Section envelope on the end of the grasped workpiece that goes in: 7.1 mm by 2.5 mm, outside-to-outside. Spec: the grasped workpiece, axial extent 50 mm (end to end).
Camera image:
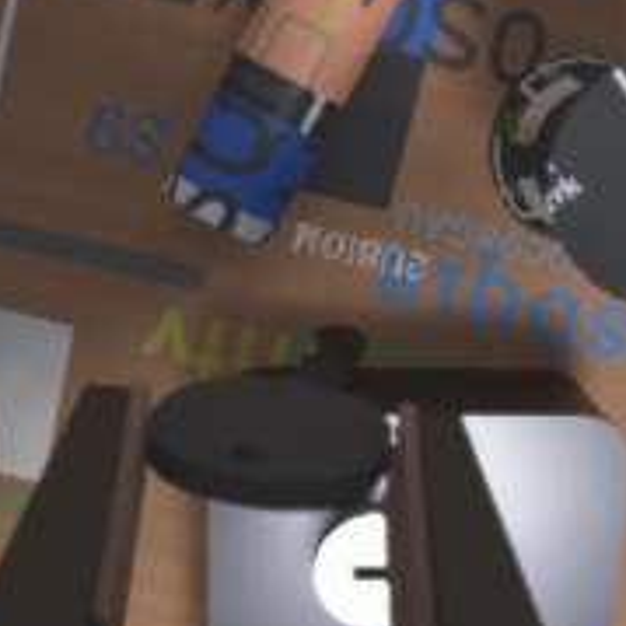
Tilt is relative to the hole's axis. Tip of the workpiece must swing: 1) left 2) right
1

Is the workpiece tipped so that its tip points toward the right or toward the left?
Its tip points toward the right.

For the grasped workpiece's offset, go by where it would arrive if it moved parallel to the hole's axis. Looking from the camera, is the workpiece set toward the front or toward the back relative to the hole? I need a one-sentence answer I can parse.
It is set toward the front.
